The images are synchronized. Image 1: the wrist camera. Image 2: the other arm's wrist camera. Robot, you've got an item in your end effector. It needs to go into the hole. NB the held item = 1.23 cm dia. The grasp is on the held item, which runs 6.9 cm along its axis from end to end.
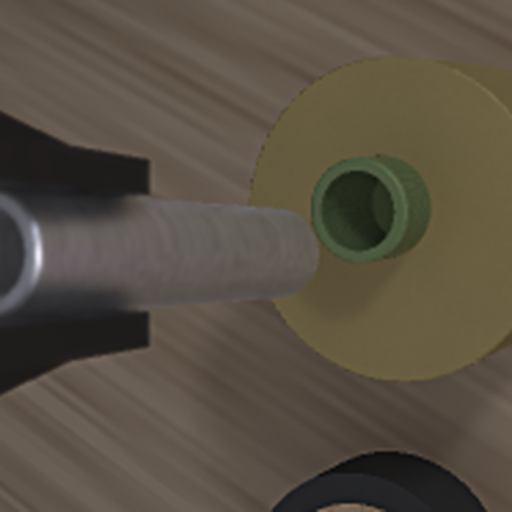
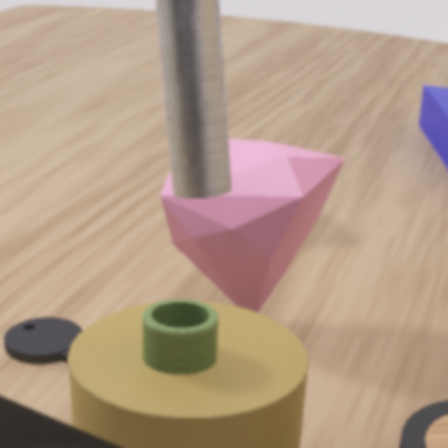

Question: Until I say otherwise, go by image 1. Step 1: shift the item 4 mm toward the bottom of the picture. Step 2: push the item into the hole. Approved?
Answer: Not yet. That move goes the wrong way. Tilt the item's back end 4 deg toward the bottom of the picture and 5 deg away from the viewer, pivoting on its leading end. Shift the item 4 mm toward the top of the picture. Then guide it straight in.
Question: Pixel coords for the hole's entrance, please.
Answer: (357, 210)
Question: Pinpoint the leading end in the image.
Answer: (277, 253)
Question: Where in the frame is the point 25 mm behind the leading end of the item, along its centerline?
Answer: (196, 253)
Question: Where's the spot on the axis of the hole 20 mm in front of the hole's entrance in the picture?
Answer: (299, 219)
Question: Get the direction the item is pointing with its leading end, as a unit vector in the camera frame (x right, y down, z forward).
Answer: [0.45, 0.00, 0.89]
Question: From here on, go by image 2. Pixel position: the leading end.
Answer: (202, 190)
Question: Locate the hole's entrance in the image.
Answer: (180, 314)
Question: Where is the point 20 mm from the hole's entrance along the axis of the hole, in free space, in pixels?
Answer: (182, 229)
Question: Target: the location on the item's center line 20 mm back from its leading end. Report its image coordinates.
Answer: (195, 95)
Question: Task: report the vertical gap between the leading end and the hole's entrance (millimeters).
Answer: 28
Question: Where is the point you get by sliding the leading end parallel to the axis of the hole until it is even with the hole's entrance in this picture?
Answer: (198, 312)
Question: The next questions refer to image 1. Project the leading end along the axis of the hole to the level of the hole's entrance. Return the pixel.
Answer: (361, 236)
